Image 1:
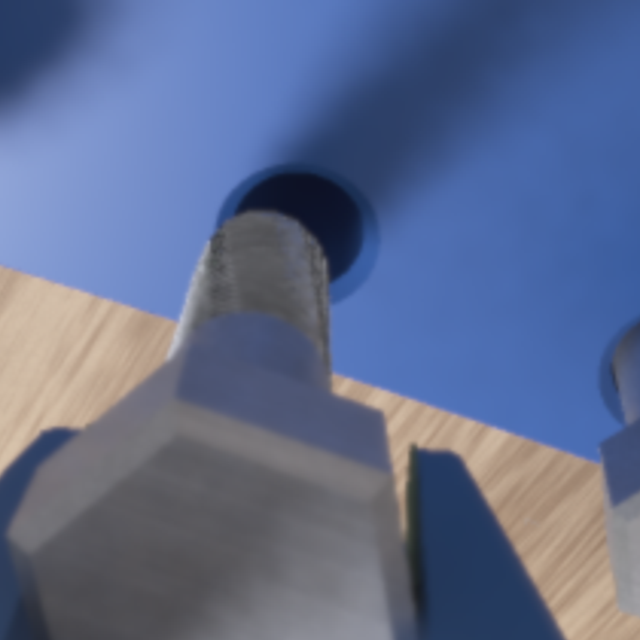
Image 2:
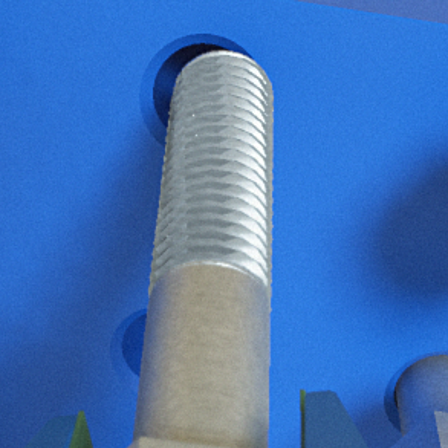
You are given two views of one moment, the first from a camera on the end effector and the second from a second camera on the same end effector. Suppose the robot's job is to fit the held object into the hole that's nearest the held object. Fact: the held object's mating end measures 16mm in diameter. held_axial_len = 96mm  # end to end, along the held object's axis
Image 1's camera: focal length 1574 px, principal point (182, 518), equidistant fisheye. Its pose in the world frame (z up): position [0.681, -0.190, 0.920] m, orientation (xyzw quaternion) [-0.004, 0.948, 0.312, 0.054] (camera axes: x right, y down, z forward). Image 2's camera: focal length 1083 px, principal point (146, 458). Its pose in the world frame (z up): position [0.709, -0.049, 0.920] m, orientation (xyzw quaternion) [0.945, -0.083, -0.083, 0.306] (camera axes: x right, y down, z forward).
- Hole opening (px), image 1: (297, 239)
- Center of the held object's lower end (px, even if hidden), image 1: (262, 273)
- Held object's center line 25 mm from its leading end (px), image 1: (255, 327)
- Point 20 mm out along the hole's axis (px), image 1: (289, 317)
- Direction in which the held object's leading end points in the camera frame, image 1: [0.08, -0.38, 0.92]
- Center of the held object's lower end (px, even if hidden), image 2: (222, 94)
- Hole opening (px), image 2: (202, 99)
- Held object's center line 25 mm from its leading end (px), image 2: (216, 194)
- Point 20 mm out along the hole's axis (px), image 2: (193, 143)
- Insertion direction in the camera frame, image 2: [0.11, -0.59, 0.80]
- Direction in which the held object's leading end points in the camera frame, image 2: [0.08, -0.77, 0.63]
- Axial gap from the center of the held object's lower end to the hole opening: 6 mm
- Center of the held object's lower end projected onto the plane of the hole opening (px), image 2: (224, 82)
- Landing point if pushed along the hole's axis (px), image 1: (265, 252)
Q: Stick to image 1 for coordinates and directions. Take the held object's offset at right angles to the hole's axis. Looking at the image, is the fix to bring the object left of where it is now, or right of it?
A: The fix is to bring it right.
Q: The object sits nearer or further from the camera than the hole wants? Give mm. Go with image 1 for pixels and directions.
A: Further, 2 mm.
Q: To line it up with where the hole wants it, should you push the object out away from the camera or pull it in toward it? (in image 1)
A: Pull in
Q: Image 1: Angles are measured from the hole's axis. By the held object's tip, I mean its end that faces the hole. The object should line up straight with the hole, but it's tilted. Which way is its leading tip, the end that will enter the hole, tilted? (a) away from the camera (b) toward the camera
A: a
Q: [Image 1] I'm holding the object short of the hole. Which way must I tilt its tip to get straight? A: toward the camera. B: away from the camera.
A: A
